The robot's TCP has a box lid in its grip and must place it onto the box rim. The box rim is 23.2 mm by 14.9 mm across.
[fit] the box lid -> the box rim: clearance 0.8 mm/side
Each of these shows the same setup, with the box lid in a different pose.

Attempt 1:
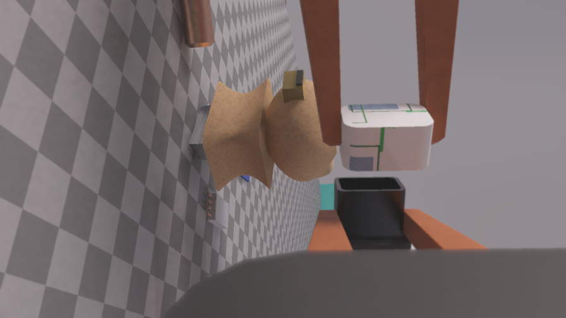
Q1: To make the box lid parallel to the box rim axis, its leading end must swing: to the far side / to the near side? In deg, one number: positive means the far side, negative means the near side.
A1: -11.2

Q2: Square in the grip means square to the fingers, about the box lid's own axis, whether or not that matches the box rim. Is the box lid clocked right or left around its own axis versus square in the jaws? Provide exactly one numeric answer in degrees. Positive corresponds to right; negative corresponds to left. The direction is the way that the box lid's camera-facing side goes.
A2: -1.3

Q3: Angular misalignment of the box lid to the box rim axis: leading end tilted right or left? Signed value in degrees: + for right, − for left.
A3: -1.2

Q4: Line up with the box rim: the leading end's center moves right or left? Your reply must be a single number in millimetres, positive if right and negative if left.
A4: -4.2

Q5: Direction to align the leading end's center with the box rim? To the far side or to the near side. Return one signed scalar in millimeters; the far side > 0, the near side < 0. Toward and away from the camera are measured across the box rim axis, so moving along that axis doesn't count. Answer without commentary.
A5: 0.1

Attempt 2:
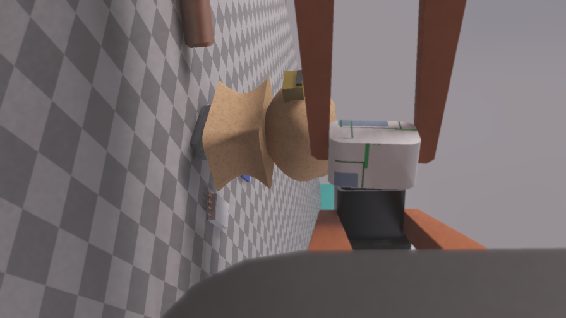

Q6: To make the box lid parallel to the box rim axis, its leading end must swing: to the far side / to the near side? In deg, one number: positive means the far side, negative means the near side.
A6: -9.0

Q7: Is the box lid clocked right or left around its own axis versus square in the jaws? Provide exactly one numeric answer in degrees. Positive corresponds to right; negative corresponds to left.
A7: 0.0

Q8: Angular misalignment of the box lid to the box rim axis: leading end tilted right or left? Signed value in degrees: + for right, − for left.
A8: -1.9

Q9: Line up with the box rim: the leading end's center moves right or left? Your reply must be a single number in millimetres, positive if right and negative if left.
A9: -0.3

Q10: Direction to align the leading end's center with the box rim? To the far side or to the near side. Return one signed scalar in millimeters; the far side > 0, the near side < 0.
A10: 4.6

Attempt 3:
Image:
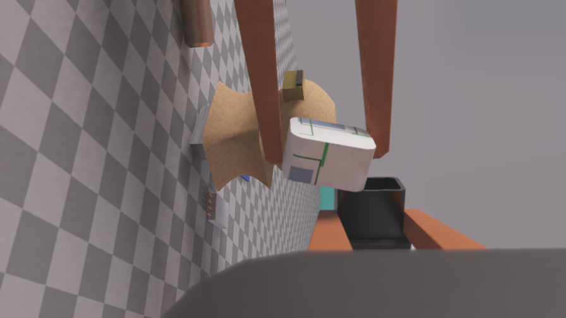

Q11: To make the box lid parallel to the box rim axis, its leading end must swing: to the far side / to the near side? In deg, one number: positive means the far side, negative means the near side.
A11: -6.3

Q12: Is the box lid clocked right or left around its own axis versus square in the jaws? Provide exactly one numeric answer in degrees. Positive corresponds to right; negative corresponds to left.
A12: -1.2

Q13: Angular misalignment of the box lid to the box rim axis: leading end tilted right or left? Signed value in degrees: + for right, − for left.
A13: -12.5

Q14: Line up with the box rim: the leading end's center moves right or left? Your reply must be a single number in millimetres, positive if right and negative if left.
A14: 16.5

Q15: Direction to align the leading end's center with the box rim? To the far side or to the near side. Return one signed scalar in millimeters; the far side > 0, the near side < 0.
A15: 2.3

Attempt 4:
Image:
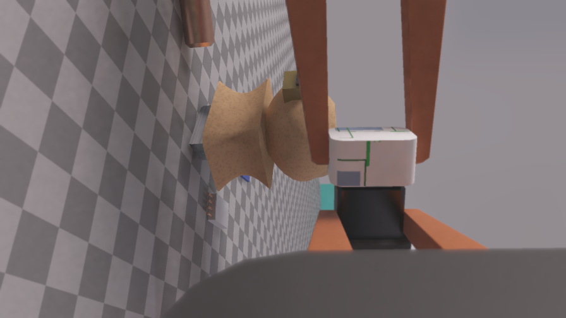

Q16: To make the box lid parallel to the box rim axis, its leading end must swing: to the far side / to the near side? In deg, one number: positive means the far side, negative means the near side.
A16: 0.0

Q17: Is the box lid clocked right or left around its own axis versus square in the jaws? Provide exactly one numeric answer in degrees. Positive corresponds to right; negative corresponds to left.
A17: 0.0

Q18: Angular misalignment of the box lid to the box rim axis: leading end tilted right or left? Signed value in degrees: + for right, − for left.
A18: 0.0

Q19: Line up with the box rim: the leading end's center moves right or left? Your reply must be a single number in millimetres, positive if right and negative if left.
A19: 0.0

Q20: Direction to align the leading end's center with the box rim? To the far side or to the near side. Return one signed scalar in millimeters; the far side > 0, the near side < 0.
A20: 0.0

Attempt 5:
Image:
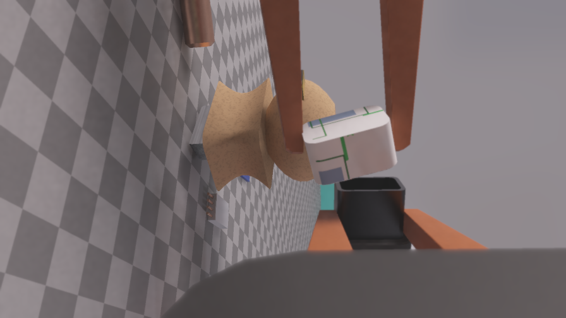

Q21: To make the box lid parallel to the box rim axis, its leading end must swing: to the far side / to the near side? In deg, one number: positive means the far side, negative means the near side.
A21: -11.7

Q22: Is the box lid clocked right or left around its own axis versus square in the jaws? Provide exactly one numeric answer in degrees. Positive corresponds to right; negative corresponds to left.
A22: 1.1

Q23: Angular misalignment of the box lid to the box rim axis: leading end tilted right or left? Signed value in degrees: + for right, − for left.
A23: 11.9

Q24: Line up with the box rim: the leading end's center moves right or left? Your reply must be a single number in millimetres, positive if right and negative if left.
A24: 5.9

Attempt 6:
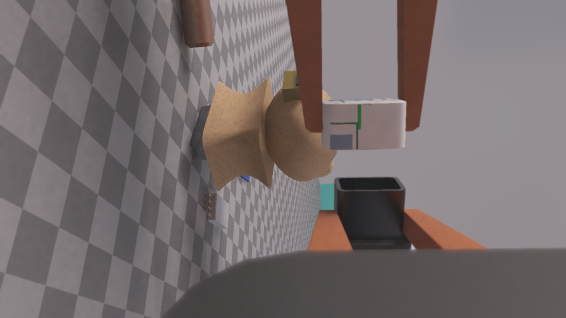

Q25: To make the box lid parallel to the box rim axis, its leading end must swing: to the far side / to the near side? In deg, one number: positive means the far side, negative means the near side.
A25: 4.6

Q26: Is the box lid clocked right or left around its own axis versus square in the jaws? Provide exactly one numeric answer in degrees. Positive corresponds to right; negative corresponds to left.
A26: 0.0

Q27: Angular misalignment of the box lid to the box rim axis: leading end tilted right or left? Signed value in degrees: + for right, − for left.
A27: 1.3

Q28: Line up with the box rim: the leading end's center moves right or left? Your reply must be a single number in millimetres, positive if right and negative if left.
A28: 3.0

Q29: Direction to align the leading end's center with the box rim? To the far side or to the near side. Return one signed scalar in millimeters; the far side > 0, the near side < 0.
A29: -8.2

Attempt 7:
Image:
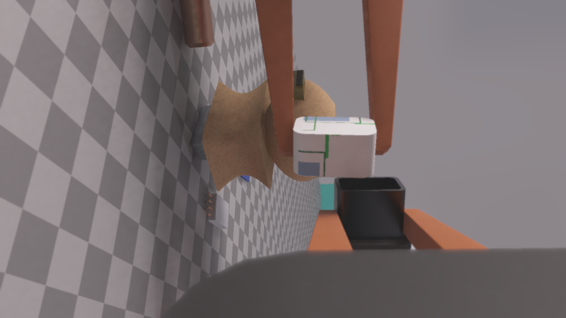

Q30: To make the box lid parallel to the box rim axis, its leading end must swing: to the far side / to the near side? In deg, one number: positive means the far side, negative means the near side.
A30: -5.8

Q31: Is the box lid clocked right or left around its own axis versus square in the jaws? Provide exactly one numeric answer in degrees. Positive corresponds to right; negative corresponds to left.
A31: -5.5

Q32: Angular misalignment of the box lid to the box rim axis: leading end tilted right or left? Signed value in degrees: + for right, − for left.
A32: -1.2

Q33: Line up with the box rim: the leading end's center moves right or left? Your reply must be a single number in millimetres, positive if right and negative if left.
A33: 12.8

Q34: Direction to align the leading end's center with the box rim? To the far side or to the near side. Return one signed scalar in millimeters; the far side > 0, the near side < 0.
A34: -6.1

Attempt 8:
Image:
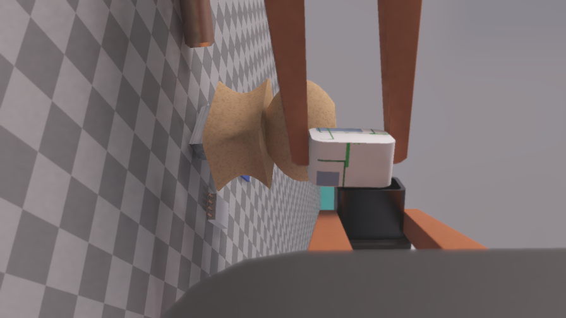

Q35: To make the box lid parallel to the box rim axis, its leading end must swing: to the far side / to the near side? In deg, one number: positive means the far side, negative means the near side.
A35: -0.7

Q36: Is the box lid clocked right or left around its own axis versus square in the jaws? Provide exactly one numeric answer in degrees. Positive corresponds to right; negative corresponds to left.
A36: 0.0

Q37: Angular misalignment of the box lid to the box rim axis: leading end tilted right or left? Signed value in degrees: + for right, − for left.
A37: -2.9

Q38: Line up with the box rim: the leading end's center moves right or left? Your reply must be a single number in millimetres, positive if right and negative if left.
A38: 7.6

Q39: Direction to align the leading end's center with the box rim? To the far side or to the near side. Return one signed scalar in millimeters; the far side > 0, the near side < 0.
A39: -3.0
